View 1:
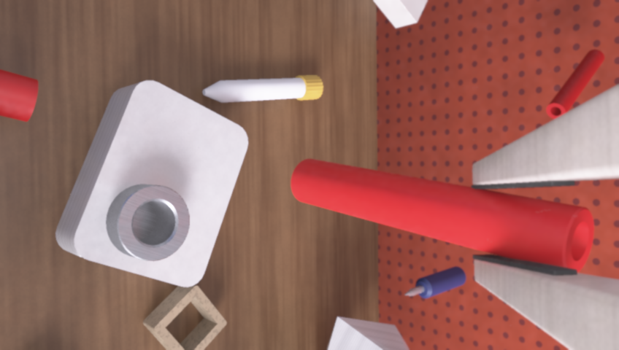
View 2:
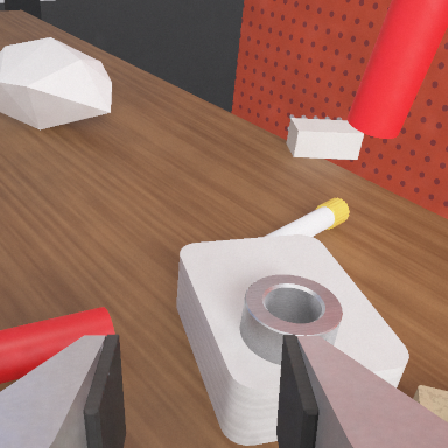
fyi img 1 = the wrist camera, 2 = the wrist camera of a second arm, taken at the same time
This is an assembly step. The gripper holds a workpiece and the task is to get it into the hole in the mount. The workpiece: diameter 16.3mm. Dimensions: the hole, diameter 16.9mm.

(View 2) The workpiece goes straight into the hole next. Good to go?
No. Swing the workpiece's back end 7° to the left and 3° further from the camera, pivoting on its tip. Shift the workpiece 9.8 mm to the left and 42.6 mm nearer to the camera. Then guide it straight in.
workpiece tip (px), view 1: [308, 180]
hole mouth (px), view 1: [155, 223]
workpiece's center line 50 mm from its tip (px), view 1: [418, 205]
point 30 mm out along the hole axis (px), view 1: [193, 230]
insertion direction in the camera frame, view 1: [-0.64, -0.01, 0.77]
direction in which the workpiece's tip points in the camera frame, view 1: [-0.66, -0.14, 0.74]
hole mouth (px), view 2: [293, 302]
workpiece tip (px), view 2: [372, 125]
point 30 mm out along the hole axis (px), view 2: [314, 213]
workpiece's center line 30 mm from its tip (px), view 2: [415, 23]
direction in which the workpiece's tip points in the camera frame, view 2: [-0.18, 0.74, 0.64]
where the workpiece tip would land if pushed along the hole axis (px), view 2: [341, 239]
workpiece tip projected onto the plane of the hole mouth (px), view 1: [246, 178]
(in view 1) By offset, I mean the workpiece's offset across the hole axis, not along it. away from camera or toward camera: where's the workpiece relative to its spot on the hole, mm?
away from camera, 38.2 mm
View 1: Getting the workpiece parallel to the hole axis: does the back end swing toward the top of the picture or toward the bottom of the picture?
up
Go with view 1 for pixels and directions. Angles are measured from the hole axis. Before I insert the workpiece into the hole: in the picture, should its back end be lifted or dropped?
Lifted
